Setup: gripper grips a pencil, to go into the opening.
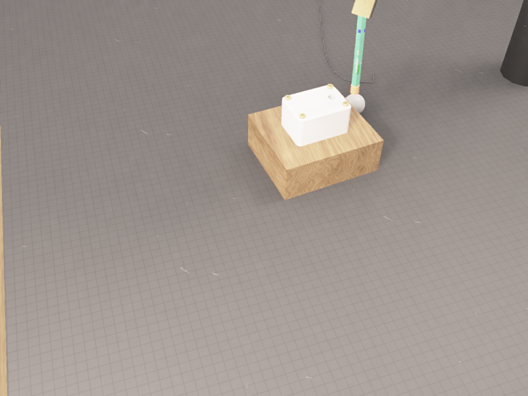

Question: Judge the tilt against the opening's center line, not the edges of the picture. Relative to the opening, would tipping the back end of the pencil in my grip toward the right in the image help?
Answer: Yes

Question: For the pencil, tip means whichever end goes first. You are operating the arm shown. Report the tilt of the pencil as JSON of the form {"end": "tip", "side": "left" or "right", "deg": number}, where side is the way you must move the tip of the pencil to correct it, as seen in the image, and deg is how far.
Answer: {"end": "tip", "side": "left", "deg": 2}

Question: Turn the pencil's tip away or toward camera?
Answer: toward

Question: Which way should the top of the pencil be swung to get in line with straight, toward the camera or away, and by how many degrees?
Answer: Away from the camera, 7°

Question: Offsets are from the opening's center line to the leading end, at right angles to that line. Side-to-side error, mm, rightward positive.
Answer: 22 mm

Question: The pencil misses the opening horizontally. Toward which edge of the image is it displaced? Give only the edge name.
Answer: right
